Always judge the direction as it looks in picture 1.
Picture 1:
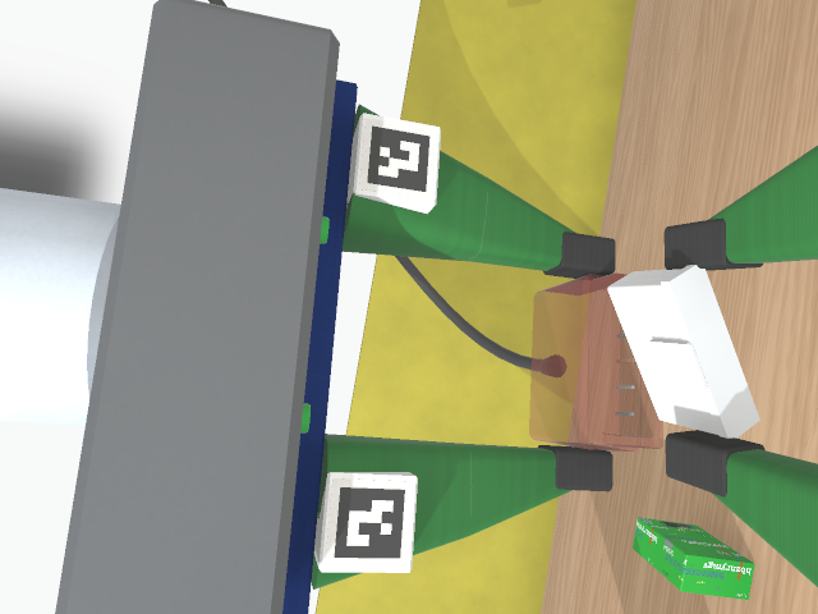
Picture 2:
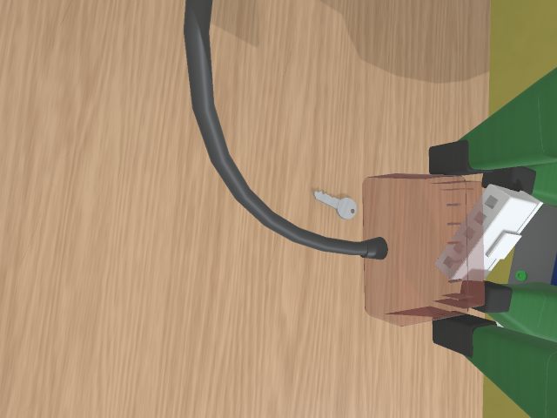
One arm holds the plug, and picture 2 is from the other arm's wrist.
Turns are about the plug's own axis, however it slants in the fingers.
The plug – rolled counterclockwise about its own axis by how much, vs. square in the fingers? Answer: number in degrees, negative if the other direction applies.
25.7
